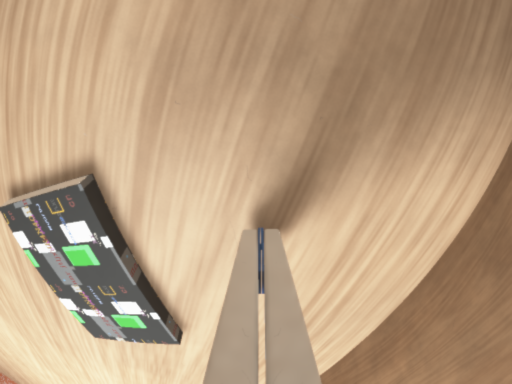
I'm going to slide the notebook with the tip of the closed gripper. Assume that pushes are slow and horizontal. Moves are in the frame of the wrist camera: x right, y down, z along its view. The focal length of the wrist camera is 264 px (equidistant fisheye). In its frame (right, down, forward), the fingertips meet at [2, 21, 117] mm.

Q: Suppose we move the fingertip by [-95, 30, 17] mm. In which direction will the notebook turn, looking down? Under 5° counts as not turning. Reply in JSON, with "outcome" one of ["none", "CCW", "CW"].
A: {"outcome": "none"}

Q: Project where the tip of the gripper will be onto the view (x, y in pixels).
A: [101, 276]

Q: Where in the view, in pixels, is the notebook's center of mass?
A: [89, 280]

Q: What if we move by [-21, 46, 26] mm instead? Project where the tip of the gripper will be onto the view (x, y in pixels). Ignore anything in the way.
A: [223, 308]

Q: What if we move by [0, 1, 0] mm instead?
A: [260, 241]
